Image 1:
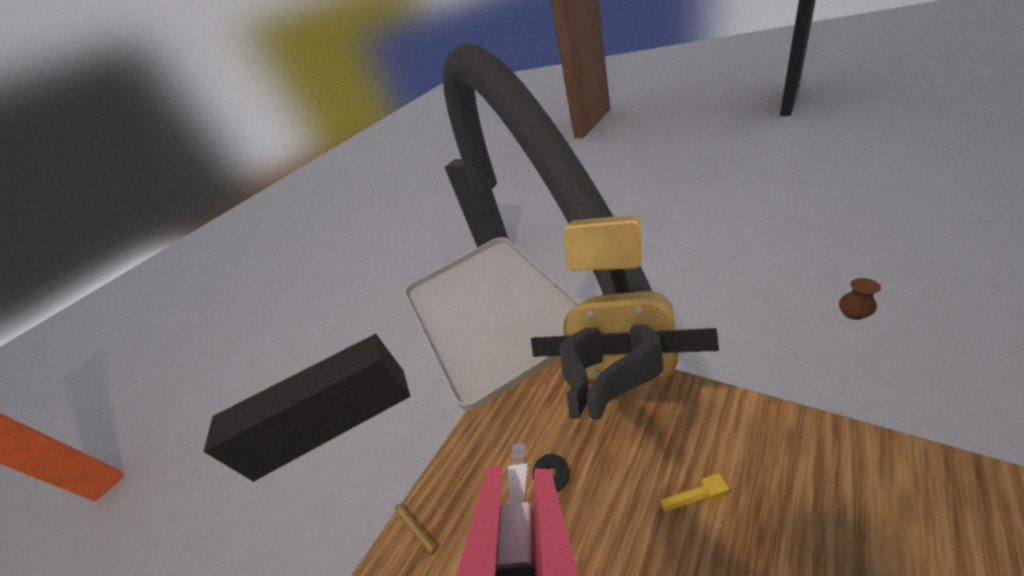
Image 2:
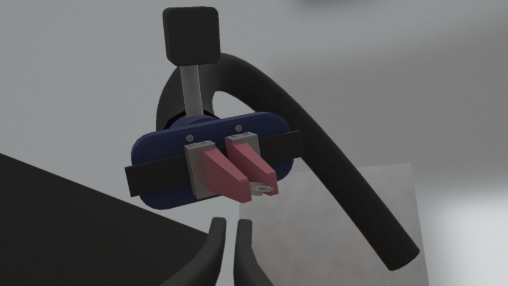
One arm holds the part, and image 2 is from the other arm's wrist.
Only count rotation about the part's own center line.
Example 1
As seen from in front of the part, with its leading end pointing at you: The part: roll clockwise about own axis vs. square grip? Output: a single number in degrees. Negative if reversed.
16

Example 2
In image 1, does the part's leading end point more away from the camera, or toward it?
away
